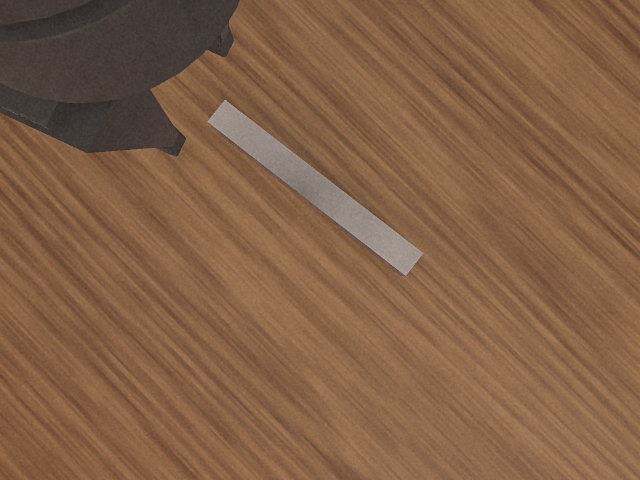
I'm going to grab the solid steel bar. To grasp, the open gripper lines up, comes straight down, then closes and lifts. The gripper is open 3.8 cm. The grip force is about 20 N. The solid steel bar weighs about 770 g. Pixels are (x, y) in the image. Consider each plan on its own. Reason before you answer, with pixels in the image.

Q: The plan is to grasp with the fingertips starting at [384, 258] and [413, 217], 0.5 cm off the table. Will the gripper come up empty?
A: Way in: a finger hits the solid steel bar at [393, 262].
Answer: Yes.

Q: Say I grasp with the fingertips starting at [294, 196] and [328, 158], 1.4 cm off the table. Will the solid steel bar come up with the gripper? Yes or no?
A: Way in: clear.
The fingers overlap it by 1.2 cm from their tips.
Width at the pads: 2.0 cm
Once gripped, the pads press on it head-on.
Weight: about 770 g
Center of mass: [314, 189], 0.8 cm horizontally from the middle of where it's gripped
The pads can hold that.
Answer: Yes

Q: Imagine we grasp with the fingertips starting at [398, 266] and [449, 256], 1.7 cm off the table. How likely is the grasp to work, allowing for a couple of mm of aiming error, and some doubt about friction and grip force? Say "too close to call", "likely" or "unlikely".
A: Way in: a finger hits the solid steel bar at [401, 272].
Answer: unlikely
